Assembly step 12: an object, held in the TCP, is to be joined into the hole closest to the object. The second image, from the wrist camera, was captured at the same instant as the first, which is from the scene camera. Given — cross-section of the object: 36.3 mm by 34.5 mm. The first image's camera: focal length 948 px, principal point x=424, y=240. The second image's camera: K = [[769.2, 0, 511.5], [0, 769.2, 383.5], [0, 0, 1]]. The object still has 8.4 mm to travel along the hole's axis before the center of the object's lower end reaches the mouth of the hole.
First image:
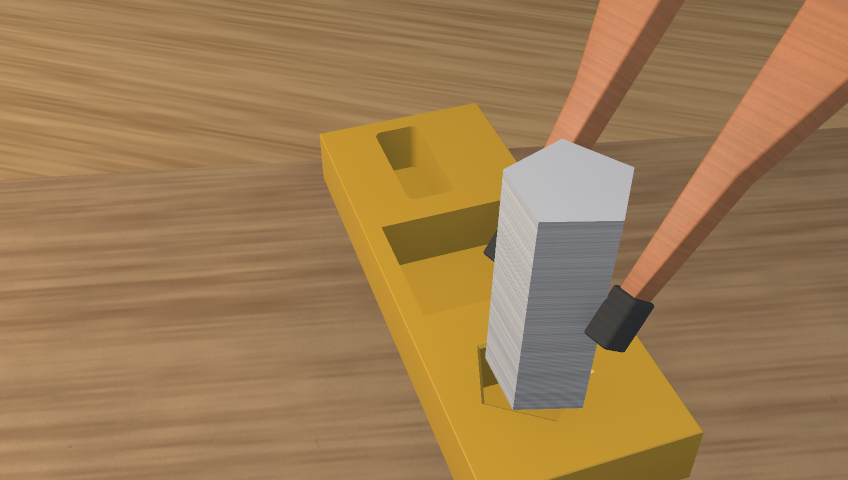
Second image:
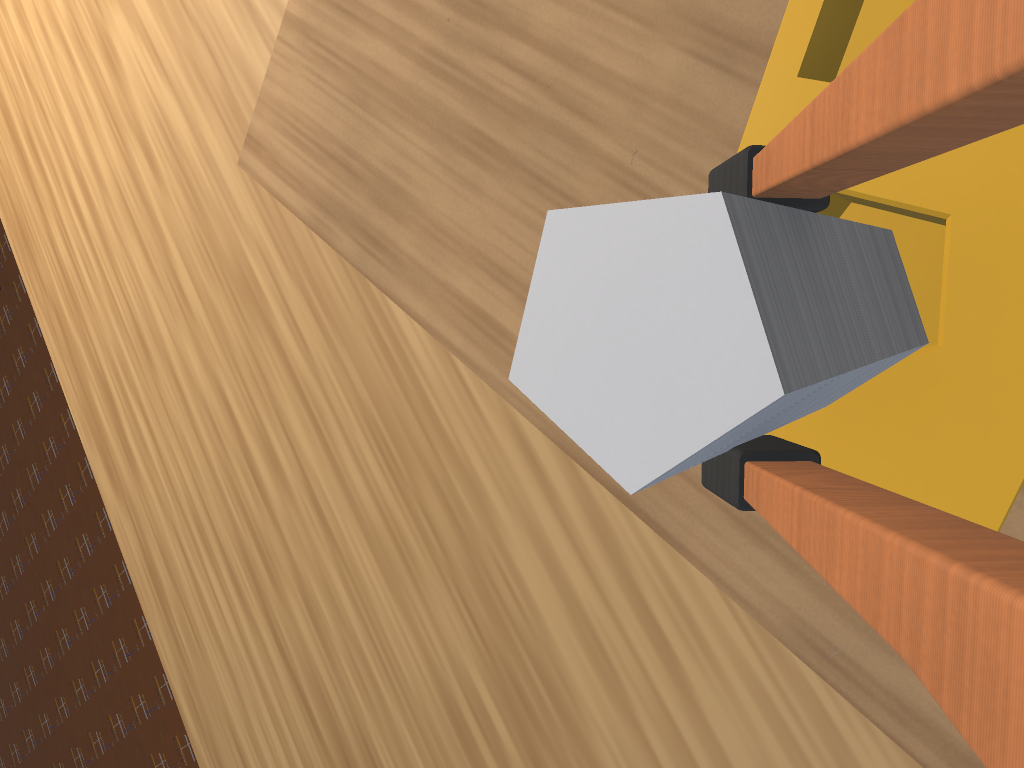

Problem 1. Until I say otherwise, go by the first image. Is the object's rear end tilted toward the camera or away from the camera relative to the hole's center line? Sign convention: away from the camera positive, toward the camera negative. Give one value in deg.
-2.0
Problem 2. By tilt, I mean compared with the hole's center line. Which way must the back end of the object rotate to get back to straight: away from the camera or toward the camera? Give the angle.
Away from the camera, 2.0°
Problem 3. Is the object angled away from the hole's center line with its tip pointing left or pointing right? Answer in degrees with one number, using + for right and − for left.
-1.4
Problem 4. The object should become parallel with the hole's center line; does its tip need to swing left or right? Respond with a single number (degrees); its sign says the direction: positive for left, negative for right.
-1.4
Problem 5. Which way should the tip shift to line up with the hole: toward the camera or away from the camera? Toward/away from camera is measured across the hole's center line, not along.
away
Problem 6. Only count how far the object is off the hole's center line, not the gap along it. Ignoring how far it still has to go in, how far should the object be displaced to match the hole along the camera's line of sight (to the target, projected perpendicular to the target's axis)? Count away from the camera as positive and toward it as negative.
+6 mm
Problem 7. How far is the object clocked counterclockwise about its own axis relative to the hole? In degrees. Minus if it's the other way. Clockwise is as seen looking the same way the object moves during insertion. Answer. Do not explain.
19.4
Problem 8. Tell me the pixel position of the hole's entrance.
x=531, y=372
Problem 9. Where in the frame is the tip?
x=541, y=370
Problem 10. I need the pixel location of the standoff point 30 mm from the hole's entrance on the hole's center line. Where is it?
x=537, y=311
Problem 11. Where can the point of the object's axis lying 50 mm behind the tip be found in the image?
x=558, y=264
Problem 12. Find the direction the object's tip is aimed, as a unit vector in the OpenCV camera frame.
[-0.02, 0.72, 0.70]
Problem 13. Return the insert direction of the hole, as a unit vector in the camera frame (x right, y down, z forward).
[0.00, 0.74, 0.67]
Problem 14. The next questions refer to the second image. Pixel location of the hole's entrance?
x=850, y=282
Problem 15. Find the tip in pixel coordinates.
x=828, y=312
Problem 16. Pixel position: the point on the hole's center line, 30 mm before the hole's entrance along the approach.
x=807, y=276
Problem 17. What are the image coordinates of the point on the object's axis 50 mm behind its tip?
x=732, y=323
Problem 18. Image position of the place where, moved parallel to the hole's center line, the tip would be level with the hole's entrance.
x=839, y=312
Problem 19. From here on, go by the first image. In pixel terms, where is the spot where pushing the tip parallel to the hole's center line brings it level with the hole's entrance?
x=539, y=386
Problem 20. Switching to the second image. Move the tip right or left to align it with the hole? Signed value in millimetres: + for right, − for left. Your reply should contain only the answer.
2
